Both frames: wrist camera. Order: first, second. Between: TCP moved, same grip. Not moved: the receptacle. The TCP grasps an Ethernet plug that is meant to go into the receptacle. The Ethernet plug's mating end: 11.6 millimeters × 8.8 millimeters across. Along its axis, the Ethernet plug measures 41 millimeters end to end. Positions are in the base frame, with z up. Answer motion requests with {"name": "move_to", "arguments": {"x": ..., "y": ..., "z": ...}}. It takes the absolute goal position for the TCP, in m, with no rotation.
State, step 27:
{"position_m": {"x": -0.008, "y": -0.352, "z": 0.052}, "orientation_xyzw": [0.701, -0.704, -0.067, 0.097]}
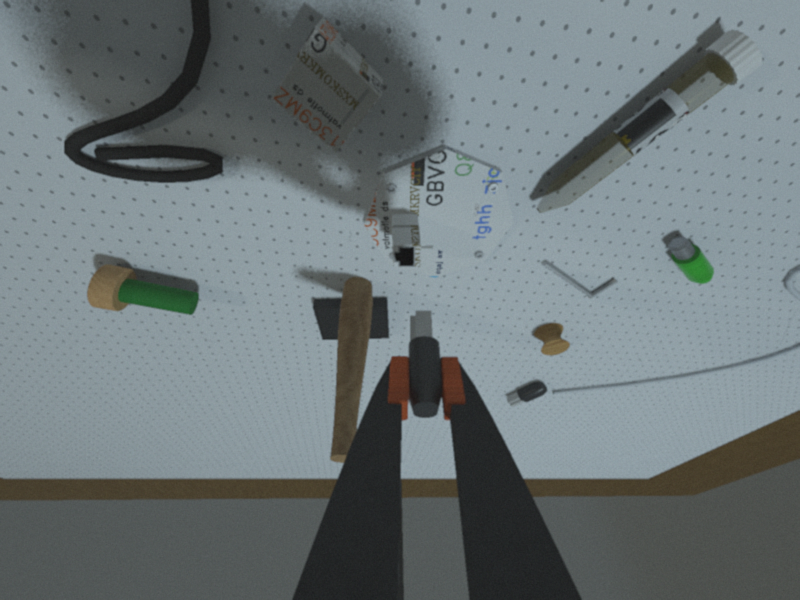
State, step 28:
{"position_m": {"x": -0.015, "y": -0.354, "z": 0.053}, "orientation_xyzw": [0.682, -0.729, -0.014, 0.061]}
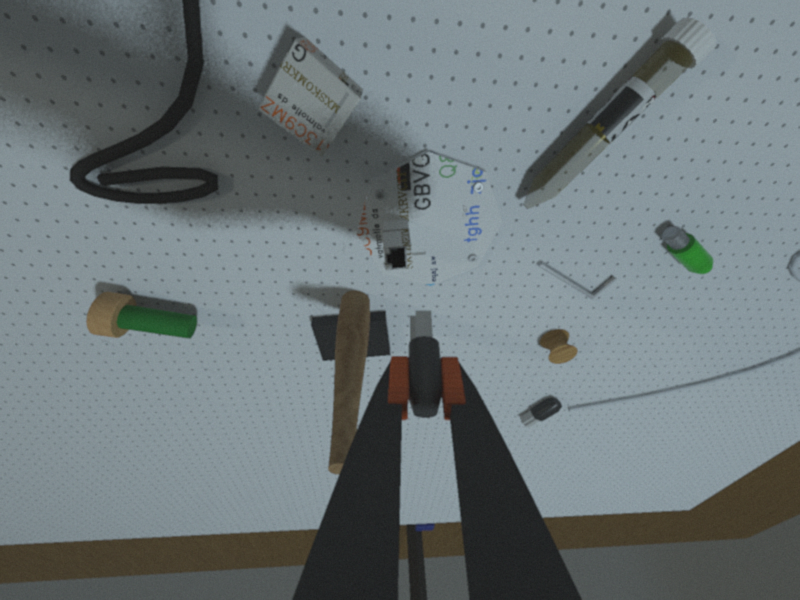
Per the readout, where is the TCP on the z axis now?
0.053 m
